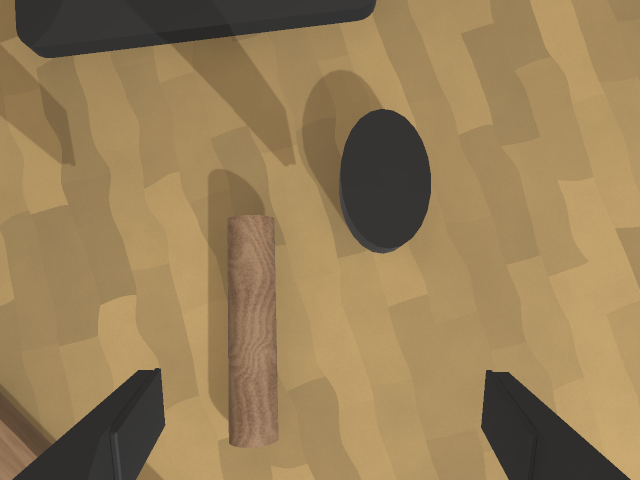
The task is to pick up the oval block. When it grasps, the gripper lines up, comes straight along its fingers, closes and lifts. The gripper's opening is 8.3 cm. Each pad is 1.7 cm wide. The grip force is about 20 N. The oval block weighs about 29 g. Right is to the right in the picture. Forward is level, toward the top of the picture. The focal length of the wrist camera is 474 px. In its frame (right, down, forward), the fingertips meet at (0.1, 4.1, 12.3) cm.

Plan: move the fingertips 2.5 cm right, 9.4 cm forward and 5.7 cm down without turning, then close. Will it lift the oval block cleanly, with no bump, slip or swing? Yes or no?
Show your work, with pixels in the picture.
Open fingertips: (281, 127) and (487, 128)
Their height above the table: 1.8 cm
Way in: clear.
The fingers overlap it by 0.5 cm from their tips.
Width at the pads: 3.1 cm
Once gripped, the pads press on it about 15° from head-on.
Weight: about 29 g
Center of mass: (382, 183)
The pads can hold that.
Answer: Yes
